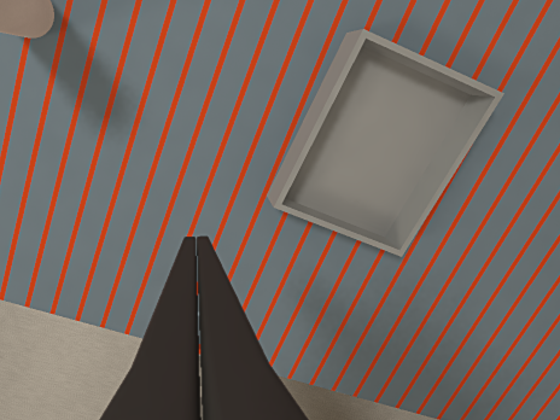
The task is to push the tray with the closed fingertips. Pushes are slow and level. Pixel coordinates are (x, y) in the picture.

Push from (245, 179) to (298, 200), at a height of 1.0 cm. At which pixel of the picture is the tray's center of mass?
(371, 147)

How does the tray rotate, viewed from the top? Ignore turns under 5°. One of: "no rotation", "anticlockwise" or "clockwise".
anticlockwise
